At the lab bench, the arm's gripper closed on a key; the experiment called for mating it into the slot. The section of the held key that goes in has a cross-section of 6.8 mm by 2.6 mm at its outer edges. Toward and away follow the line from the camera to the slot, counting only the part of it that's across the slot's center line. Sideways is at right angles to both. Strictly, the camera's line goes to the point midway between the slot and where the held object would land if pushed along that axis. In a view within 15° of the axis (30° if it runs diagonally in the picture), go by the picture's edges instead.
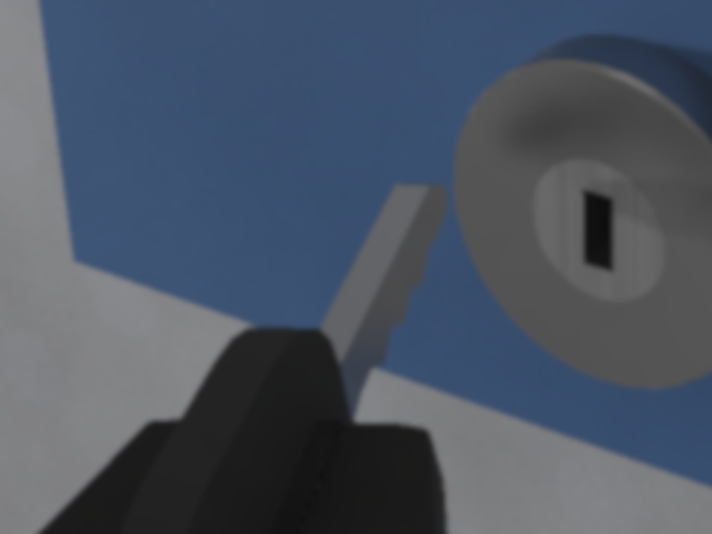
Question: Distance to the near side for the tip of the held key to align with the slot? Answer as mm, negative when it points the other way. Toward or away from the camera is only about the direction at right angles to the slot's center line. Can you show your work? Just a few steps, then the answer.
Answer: Tip at (430, 194), slot at (598, 230)
Gap along the axis ≈ 5.5 mm
Pushed straight in, it lands at (474, 164)
Its miss has a component of 58.8 px to the far side
Scale that way ≈ 8.8 px/mm
Offset = 58.8 / 8.8 = 6.7 mm
=> 6.7

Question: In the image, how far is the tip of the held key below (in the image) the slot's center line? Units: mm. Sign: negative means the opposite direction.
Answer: -10.5

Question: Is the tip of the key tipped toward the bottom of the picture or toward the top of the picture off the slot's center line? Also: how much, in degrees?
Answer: 21° up

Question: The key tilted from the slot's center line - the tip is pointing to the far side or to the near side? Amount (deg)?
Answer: 10° to the far side

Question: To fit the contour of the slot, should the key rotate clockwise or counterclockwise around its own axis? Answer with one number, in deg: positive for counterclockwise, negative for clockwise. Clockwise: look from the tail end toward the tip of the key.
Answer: -1

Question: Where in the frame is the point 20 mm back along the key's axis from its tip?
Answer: (338, 381)
